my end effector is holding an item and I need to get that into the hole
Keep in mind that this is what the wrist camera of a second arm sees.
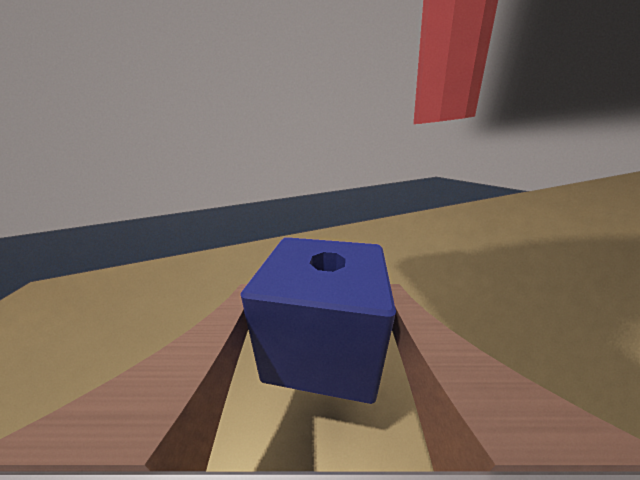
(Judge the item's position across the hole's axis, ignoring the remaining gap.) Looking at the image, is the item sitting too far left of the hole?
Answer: No
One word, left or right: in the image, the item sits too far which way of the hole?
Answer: right
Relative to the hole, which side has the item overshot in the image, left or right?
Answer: Right
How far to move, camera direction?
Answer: 1.4 mm away from the camera.
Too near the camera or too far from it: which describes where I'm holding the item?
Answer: Too near the camera.
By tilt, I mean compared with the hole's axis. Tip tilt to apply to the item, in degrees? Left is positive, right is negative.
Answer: +6.2°
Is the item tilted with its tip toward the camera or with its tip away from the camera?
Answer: It's tilted 3.2° with its tip away from the camera.
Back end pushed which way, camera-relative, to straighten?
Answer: Away from the camera.
